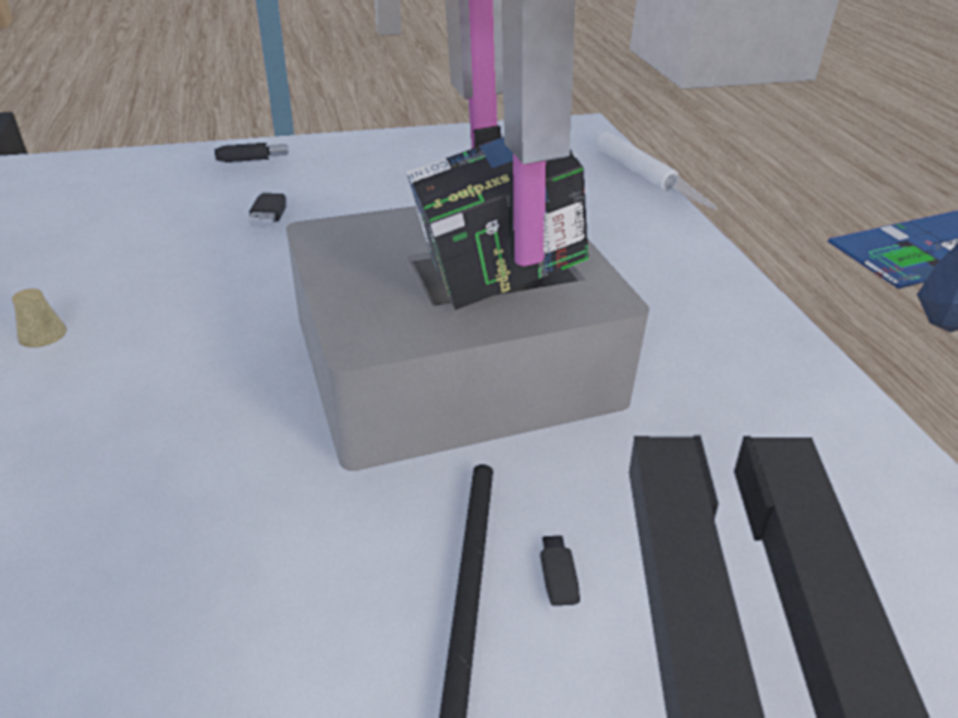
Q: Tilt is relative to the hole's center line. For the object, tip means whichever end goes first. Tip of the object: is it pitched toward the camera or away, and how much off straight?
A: Away, 17°

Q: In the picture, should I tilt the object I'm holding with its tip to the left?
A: Yes

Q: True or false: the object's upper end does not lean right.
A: true

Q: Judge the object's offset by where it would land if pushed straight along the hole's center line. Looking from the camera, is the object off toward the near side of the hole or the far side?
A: Near side

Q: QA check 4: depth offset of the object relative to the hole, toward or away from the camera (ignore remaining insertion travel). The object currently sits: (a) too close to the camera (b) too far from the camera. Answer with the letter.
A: a

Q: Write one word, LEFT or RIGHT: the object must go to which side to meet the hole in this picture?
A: LEFT

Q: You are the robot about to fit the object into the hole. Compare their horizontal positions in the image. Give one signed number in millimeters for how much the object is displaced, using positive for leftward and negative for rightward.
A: -5.9 mm

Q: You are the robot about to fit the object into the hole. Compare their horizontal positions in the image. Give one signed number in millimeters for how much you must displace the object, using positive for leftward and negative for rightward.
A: +5.9 mm
